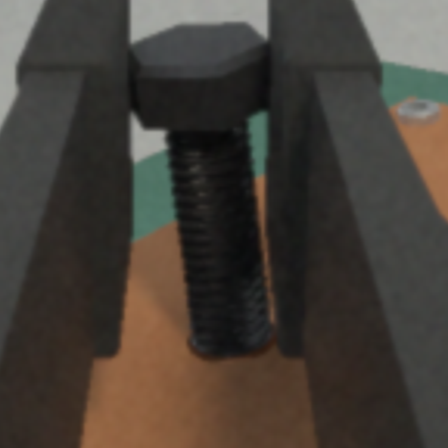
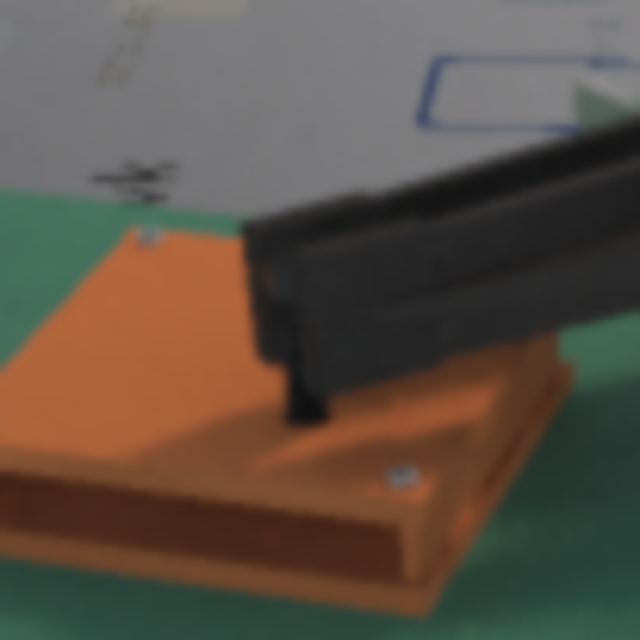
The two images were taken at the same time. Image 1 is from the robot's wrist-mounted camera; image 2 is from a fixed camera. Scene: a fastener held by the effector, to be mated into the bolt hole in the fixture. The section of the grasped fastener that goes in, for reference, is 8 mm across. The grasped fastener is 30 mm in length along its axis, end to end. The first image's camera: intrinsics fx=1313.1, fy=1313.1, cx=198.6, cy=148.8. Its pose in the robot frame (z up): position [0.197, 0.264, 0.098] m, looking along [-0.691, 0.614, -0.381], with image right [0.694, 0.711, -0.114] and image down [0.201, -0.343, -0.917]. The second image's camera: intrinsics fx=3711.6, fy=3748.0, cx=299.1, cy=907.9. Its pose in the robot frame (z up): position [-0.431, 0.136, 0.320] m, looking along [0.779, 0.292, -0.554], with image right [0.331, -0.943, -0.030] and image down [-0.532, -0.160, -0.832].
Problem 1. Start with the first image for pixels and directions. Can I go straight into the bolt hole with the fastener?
Yes. It's lined up and straight, so push it straight in.
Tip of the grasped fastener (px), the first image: [232, 337]
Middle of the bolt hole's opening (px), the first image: [232, 338]
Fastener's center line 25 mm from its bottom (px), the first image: [202, 92]
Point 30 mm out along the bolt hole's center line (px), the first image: [196, 39]
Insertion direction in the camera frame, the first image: [0.11, 0.92, 0.38]
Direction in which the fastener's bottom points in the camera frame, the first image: [0.12, 0.91, 0.39]
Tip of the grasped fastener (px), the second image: [307, 417]
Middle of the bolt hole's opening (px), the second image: [306, 418]
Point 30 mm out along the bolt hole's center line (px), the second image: [301, 256]
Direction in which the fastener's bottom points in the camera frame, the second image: [0.02, 0.83, 0.55]
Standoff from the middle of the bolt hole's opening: 0 mm
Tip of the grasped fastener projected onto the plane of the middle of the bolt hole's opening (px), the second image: [307, 418]
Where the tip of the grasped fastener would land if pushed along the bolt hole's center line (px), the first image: [232, 339]

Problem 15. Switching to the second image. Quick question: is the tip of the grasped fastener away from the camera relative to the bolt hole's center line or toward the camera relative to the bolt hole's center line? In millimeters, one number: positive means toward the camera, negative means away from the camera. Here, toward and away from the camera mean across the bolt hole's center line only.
0
